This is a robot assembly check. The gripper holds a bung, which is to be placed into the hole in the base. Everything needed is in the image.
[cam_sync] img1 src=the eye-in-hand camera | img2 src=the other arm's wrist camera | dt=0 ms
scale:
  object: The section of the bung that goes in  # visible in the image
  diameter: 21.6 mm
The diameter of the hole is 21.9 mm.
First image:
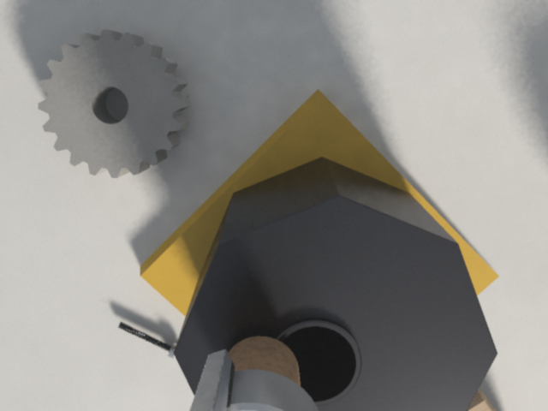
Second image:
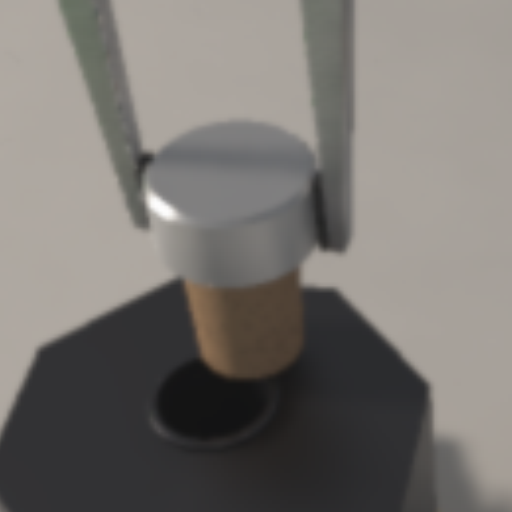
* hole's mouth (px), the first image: [314, 364]
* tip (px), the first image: [260, 371]
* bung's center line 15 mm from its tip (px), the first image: [257, 401]
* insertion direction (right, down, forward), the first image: [0.00, -0.24, 0.97]
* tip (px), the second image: [251, 341]
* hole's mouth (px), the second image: [212, 396]
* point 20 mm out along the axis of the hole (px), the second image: [196, 321]
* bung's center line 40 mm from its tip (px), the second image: [230, 179]
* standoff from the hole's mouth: 2 mm
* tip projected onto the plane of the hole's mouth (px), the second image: [252, 346]
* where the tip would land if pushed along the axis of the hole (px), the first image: [261, 368]
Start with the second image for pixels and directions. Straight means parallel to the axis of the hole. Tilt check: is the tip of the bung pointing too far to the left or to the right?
left
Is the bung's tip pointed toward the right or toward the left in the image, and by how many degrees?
Toward the left, 1.9°
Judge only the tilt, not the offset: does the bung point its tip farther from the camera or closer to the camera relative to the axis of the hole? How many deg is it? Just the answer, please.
closer, 0.8°
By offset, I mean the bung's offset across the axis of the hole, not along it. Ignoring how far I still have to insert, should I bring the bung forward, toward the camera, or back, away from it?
I should bring it forward.
